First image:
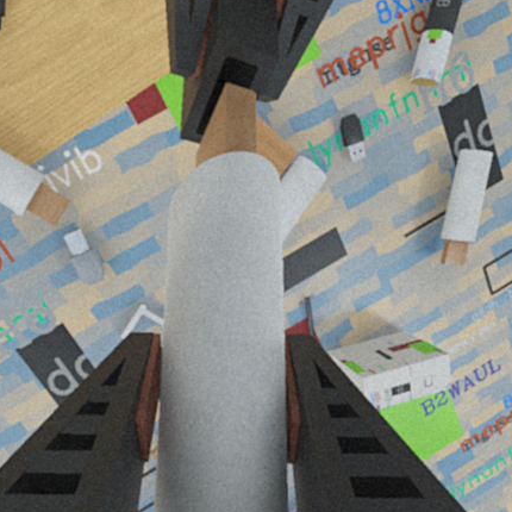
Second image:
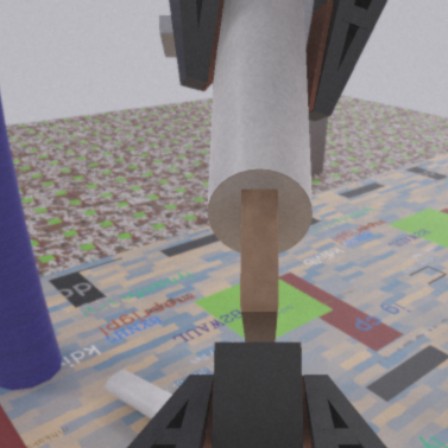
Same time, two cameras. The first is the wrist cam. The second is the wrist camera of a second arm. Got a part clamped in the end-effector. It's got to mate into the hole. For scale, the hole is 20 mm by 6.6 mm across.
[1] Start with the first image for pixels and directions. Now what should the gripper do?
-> It's lined up and straight, so guide it straight in.
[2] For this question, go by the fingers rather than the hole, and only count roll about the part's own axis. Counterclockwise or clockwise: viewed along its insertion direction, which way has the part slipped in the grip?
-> It has slipped clockwise in the grip.
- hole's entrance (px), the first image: [224, 102]
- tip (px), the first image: [223, 123]
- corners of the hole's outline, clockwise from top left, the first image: [226, 55], [259, 66], [223, 141], [194, 133]
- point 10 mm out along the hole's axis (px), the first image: [224, 140]
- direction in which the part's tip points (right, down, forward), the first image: [0.01, -0.92, 0.40]
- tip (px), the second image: [259, 329]
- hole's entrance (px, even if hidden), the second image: [258, 362]
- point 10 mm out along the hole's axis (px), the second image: [258, 304]
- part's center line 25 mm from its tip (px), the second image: [260, 196]
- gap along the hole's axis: 5.7 mm
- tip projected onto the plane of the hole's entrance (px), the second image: [259, 362]
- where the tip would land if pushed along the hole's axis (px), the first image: [224, 102]
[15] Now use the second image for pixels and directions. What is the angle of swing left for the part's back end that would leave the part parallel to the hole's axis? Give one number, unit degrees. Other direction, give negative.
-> 0
